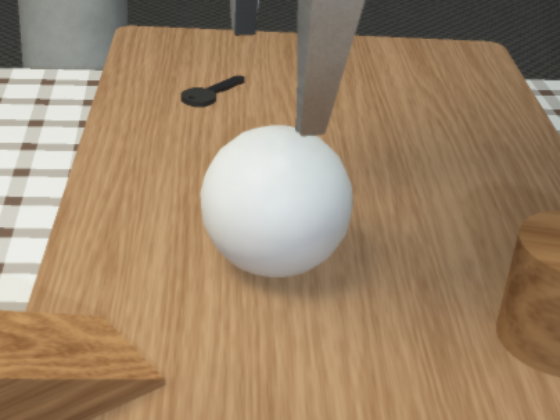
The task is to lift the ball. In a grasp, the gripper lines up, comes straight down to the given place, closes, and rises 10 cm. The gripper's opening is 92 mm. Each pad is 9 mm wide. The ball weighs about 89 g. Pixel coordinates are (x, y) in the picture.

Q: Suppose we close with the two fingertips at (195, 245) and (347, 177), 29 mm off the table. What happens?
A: It's held firmly, and lifts cleanly.
